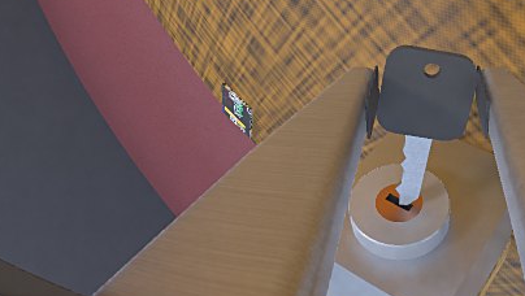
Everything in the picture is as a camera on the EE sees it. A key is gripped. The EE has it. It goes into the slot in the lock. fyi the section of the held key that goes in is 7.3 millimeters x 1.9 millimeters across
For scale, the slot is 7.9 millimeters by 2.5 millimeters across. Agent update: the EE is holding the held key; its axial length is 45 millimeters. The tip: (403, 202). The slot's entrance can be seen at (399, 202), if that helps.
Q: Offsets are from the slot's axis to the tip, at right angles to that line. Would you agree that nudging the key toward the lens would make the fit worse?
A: Yes
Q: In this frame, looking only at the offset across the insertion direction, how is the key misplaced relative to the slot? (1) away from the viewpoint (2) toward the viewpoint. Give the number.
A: 2
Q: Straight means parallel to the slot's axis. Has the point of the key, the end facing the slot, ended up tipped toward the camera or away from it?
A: Toward the camera
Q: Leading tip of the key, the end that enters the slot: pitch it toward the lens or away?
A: Away
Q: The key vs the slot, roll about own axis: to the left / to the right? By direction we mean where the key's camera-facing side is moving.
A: right
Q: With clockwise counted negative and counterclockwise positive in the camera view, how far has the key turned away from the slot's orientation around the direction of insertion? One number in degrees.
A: +31°
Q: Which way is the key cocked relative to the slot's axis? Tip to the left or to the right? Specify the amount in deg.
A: left, 13°
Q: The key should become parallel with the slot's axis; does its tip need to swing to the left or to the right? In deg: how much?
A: right, 13°
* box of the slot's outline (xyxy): [384, 193, 413, 211]
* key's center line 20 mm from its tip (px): (416, 141)
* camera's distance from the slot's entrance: 13.3 cm
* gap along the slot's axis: 1.7 mm
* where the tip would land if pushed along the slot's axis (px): (403, 205)
